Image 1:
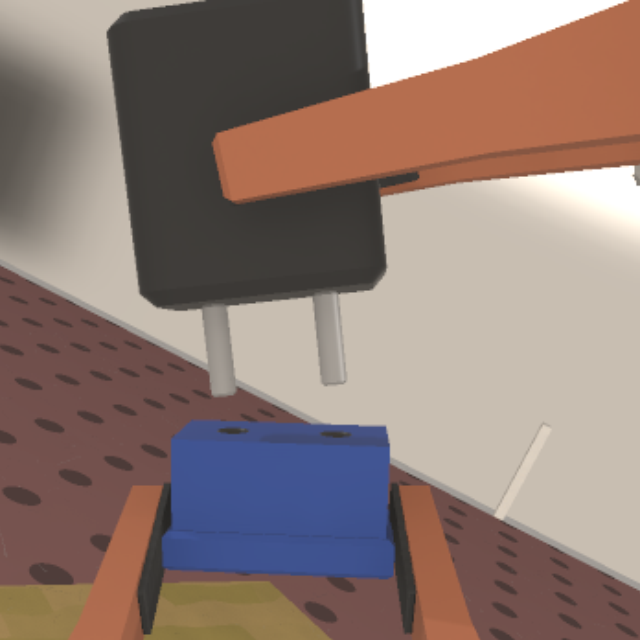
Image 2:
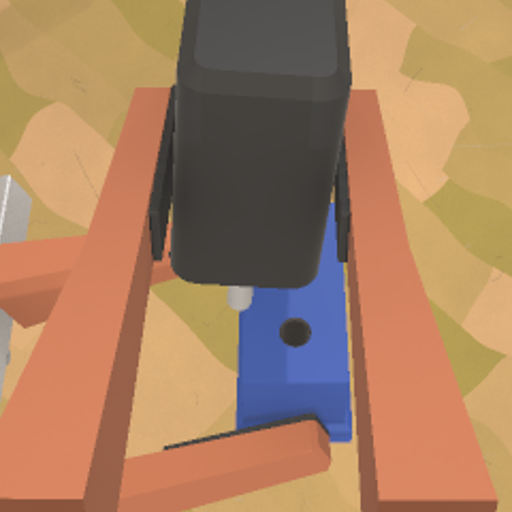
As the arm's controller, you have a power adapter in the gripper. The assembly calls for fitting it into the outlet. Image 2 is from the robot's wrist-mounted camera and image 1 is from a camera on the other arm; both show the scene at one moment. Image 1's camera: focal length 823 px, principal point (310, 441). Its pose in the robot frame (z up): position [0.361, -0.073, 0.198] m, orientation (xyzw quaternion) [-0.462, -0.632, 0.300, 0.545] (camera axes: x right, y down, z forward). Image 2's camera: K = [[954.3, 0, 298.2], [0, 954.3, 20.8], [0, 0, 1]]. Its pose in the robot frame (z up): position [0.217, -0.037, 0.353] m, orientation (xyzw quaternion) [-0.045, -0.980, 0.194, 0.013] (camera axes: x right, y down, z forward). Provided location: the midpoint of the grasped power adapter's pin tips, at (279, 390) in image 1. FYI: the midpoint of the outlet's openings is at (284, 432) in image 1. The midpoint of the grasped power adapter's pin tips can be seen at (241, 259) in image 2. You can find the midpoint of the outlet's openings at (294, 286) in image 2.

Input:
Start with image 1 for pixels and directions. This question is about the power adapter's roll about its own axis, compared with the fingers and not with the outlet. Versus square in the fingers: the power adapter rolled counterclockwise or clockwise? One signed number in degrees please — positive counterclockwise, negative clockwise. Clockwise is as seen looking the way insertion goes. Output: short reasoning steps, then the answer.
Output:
Across its tip, its midline runs from (212, 396) to (346, 383)
Square in the fingers, that would run from (212, 396) to (346, 383)
So it's rolled about 0°
So: 0
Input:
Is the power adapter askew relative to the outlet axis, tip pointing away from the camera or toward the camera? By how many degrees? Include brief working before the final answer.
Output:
If it were straight, the power adapter would be seen about 82° from end-on
It's seen about 87° from end-on
Its tail end leans 87 - 82 = 5° away from the camera, so its tip points toward the camera
So: 5° toward
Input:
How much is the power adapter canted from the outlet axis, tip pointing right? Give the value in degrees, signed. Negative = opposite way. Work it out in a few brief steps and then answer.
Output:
Tip at (279, 390)
50 mm back along its center line: (246, 86)
If it were straight, that would be at (284, 77)
The difference has a component of 38.5 px left
At about 6.22 px/mm, that's 38.5 / 6.22 = 6.2 mm
Its tail end leans asin(6.2 / 50) = 7° that way, so its tip points right
So: 7
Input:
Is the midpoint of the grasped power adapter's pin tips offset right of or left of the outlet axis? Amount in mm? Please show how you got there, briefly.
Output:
Tip at (279, 390), outlet at (284, 432)
Gap along the axis ≈ 9.3 mm
Pushed straight in, it lands at (278, 443)
Its miss has a component of 5.9 px left
Scale that way ≈ 5.58 px/mm
Offset = 5.9 / 5.58 = 1.1 mm
So: 1.1 mm left
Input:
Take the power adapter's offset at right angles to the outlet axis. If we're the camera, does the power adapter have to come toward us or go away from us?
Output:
away from us
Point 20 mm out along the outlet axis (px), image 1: (286, 323)
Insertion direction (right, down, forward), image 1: [-0.02, 0.98, 0.21]
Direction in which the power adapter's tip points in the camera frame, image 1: [0.10, 0.99, 0.12]
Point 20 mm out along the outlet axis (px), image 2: (296, 227)
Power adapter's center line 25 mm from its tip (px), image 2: (250, 164)
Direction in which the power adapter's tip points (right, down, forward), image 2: [-0.10, 0.80, 0.60]
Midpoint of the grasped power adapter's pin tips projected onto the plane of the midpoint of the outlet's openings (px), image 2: (242, 285)
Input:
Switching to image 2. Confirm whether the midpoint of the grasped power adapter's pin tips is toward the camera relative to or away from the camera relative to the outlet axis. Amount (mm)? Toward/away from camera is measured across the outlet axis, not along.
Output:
0.3 mm away
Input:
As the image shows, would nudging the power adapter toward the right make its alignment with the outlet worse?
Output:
No
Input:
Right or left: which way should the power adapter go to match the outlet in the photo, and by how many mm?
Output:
Right, 10.1 mm
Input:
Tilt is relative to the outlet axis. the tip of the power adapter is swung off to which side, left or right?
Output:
left
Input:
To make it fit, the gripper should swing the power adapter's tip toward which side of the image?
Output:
Right
